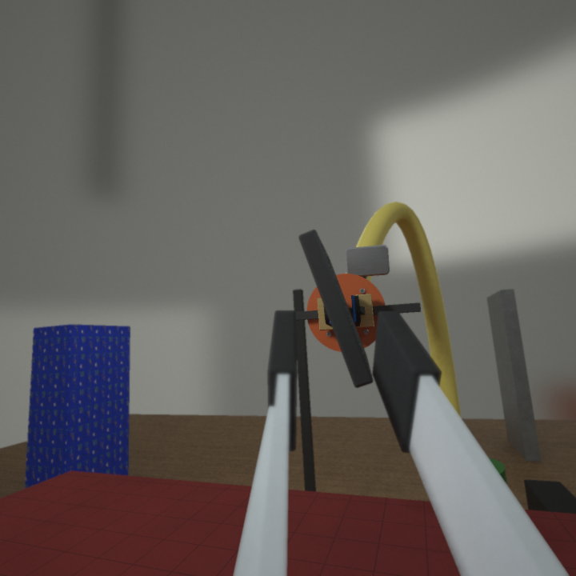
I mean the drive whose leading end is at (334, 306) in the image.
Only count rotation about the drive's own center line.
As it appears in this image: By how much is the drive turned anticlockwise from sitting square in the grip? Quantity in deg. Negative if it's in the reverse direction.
16.0
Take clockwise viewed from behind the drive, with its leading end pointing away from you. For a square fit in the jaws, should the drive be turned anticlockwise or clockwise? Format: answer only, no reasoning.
anticlockwise
